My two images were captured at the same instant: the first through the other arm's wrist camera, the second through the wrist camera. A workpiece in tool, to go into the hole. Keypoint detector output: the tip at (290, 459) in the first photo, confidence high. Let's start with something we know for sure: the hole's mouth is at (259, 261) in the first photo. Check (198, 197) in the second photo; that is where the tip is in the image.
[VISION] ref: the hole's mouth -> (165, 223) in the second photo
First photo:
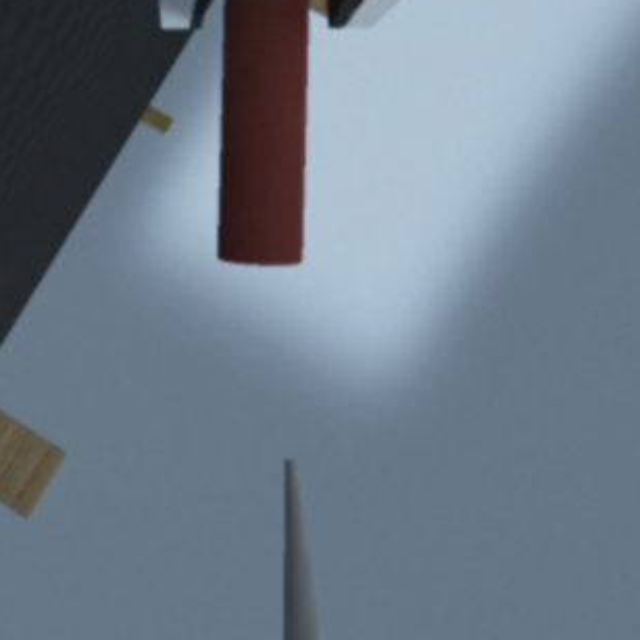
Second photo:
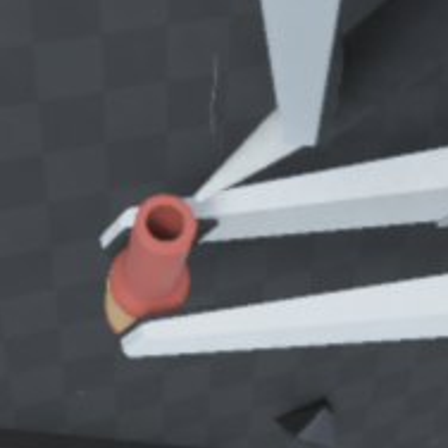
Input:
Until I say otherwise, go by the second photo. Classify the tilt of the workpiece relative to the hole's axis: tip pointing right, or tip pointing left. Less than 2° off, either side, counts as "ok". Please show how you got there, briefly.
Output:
Tip at (198, 197)
50 mm back along its center line: (392, 47)
If it were straight, that would be at (255, 37)
The difference has a component of 137.0 px right
At about 9.45 px/mm, that's 137.0 / 9.45 = 14.5 mm
Its back end leans asin(14.5 / 50) = 17° that way, so its tip points left
Answer: left
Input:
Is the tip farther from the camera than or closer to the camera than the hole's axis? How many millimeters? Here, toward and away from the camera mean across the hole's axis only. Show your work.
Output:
The second photo: tip at (198, 197), hole at (165, 223)
The first photo: tip at (290, 459), hole at (259, 261)
Let g be the gap along the axis, d the offset away from the second photo's camera, and s the offset to the right in the second photo
s ≈ 3.8 mm
In the second photo it looks 4.9 mm out along the axis: 0.32 g + 0.95 d - 0.03 s = 4.9
In the first photo it looks 23.1 mm out along the axis: 0.99 g + 0.06 d + 0.08 s = 23.1
Solving: g = 23.2 mm, d = -2.5 mm
Answer: 2.5 mm closer
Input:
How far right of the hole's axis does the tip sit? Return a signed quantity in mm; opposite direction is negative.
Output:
3.8
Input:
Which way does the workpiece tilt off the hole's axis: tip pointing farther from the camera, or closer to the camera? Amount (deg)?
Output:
7° closer
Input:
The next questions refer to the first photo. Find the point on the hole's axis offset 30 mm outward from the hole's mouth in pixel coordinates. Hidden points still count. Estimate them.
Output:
(252, 510)
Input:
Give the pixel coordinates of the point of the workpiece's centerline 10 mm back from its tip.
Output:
(296, 551)
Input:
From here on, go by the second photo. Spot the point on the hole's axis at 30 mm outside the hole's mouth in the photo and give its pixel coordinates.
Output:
(183, 158)
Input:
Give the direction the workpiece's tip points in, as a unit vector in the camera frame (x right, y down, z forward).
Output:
[-0.46, 0.29, 0.84]
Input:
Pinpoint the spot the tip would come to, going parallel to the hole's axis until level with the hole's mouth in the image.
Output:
(183, 243)
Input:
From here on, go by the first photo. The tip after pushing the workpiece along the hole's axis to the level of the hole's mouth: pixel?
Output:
(295, 265)
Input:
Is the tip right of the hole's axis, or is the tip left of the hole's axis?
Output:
right
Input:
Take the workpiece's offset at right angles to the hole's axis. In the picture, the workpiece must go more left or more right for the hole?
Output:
More left
